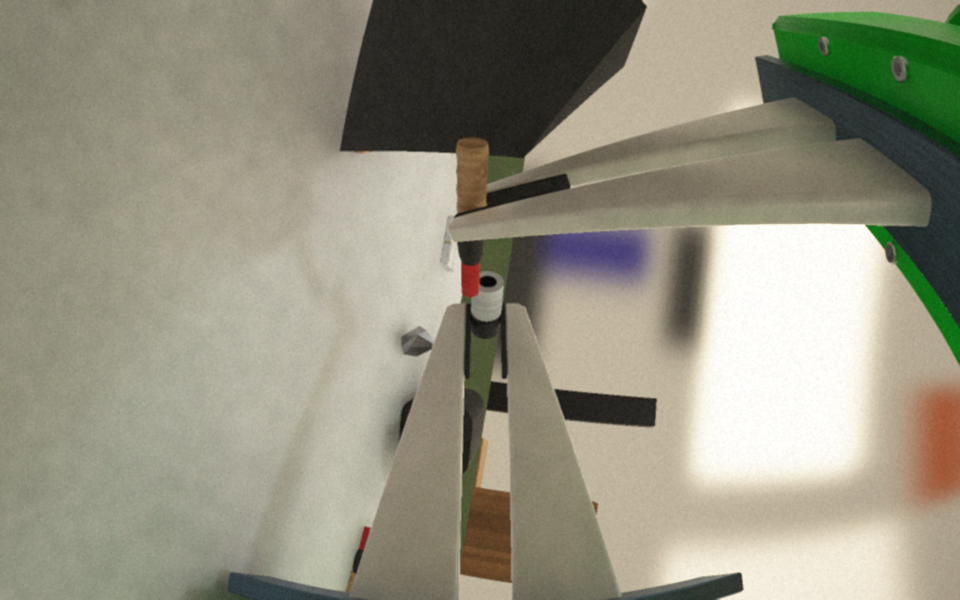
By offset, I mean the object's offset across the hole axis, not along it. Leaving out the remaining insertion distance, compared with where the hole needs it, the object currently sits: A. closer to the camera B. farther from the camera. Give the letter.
A

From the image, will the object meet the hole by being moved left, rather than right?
No

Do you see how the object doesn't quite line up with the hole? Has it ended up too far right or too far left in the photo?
It's ended up too far left.
